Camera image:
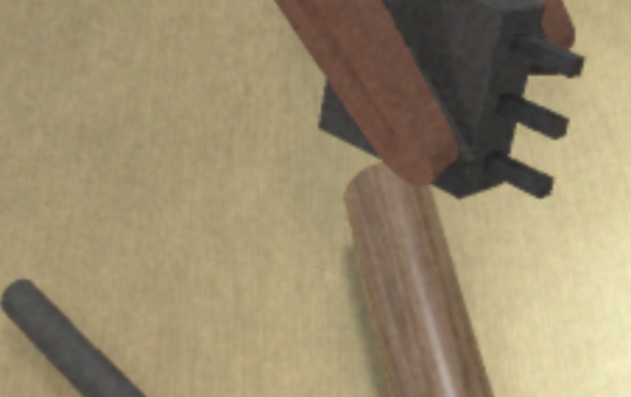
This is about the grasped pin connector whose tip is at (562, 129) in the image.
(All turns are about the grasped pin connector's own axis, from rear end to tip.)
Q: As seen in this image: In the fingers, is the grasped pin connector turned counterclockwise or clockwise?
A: clockwise
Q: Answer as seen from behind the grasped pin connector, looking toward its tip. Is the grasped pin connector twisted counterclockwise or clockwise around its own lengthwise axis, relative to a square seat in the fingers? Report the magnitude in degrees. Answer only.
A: 30.2 degrees counterclockwise
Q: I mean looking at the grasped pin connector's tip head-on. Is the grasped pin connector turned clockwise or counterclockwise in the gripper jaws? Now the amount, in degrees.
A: 30.2 degrees clockwise
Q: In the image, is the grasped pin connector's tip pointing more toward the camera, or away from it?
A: toward
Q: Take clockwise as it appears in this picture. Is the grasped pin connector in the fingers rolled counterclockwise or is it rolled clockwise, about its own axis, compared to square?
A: clockwise
